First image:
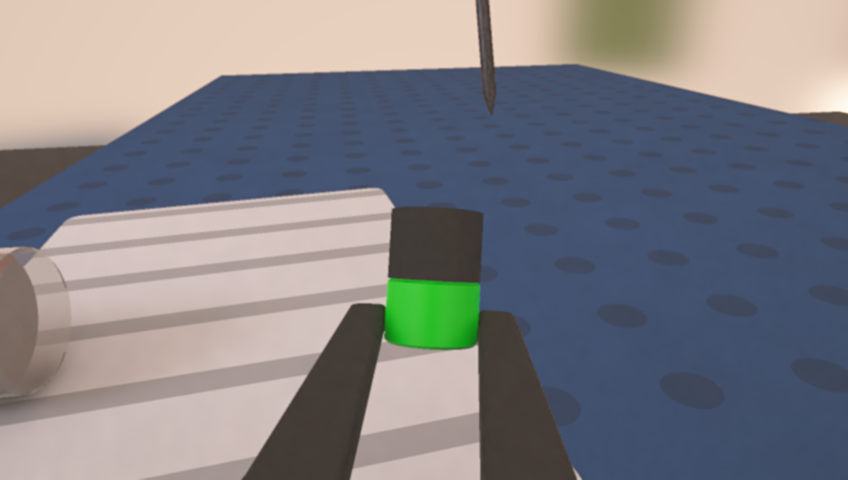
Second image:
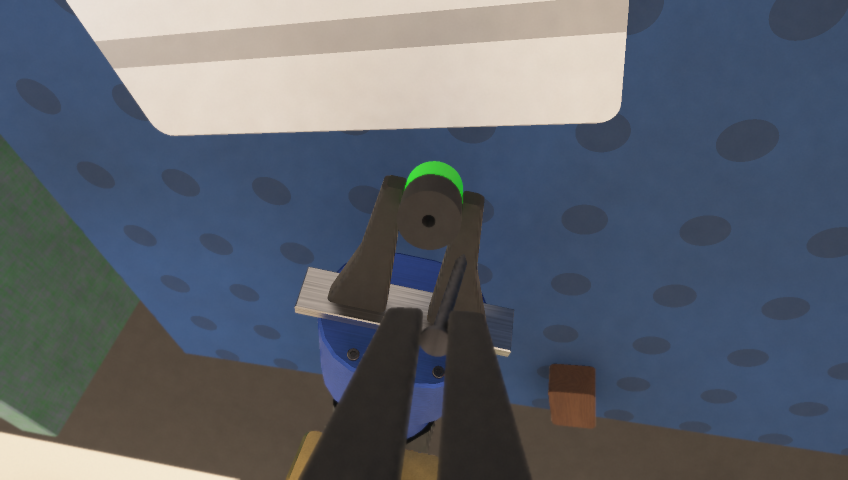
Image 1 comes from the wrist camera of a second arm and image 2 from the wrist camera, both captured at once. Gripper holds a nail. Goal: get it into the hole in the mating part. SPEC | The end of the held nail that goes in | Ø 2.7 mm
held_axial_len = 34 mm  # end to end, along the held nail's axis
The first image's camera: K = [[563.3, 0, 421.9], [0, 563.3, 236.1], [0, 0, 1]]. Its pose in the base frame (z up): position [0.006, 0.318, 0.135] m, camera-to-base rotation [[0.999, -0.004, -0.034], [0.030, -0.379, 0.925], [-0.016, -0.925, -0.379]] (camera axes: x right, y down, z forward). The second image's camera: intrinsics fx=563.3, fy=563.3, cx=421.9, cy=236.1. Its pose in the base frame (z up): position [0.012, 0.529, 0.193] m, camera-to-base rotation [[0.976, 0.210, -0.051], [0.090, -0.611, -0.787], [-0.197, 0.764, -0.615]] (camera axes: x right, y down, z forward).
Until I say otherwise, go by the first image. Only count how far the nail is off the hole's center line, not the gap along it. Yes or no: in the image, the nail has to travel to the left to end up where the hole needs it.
Yes

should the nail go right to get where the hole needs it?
no

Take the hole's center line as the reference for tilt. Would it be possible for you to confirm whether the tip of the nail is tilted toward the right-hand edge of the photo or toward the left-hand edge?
It is tilted toward the right-hand edge.

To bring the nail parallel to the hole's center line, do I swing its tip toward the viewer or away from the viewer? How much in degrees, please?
Toward, 1 deg

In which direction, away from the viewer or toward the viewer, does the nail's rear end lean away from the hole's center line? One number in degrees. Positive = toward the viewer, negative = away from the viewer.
1

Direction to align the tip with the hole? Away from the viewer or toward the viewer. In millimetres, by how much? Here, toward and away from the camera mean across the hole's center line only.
Toward, 2.5 mm

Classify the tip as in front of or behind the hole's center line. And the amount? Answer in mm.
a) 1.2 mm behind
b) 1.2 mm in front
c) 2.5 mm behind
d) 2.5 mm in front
c
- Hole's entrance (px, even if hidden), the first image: (437, 211)
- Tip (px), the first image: (491, 114)
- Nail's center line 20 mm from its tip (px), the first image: (483, 11)
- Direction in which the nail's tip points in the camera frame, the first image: [0.07, 1.00, -0.04]
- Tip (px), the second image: (463, 254)
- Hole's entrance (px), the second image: (428, 221)
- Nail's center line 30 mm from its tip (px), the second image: (439, 330)
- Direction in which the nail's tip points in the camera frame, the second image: [0.21, -0.43, 0.88]
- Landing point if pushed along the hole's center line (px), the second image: (465, 219)
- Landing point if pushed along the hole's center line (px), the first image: (486, 215)

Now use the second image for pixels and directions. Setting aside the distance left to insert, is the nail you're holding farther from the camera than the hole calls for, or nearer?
Nearer

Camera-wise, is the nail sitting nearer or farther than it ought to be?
nearer
